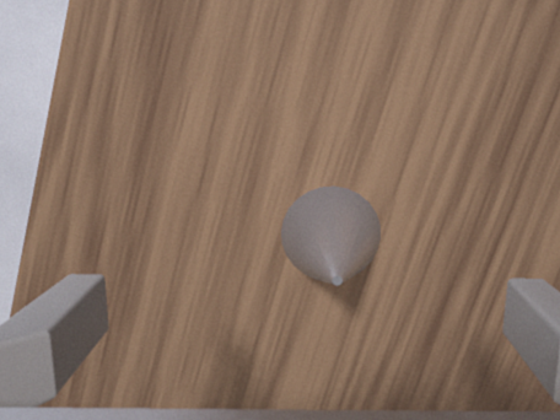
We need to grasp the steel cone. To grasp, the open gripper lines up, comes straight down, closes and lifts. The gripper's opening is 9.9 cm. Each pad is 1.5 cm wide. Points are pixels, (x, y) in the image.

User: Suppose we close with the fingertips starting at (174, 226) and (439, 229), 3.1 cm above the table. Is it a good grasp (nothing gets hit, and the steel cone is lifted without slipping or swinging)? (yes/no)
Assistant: no
